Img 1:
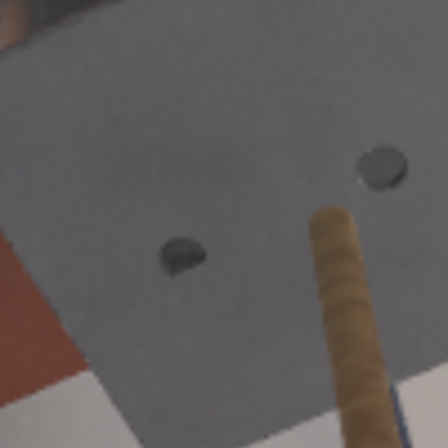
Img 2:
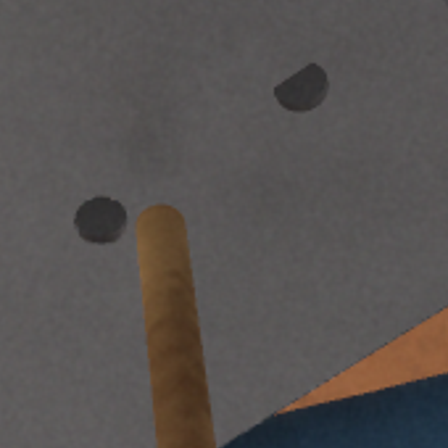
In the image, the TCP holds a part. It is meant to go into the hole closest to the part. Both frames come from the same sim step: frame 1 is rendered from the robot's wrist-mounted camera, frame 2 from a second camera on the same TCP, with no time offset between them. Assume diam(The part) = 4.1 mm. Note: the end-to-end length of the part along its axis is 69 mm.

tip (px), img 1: [331, 227]
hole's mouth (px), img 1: [381, 168]
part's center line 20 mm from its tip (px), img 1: [351, 335]
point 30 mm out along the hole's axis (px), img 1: [412, 350]
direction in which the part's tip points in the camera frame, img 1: [-0.02, -0.45, 0.89]
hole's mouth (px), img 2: [102, 221]
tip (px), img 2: [160, 226]
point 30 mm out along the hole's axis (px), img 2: [120, 405]
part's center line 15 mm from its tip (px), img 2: [172, 328]
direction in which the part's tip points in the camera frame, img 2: [-0.01, -0.57, 0.82]
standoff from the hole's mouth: 7 mm
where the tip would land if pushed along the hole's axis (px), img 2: [154, 189]
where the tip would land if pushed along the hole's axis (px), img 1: [327, 189]

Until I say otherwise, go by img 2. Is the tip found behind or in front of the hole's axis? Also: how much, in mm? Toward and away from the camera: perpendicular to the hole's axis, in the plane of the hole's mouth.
2 mm in front

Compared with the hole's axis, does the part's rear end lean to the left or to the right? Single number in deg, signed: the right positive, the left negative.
-1

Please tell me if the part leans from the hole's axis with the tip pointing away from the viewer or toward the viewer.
toward

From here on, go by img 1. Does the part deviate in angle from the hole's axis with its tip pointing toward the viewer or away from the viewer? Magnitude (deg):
4 deg away

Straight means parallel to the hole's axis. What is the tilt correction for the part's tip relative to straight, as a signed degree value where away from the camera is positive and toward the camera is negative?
-4°

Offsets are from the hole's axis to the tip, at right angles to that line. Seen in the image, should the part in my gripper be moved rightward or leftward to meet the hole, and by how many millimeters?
Rightward, 5 mm

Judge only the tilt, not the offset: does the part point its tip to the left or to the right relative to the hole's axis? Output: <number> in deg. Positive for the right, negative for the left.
-2

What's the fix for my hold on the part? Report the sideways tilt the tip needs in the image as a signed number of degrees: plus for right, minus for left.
2°
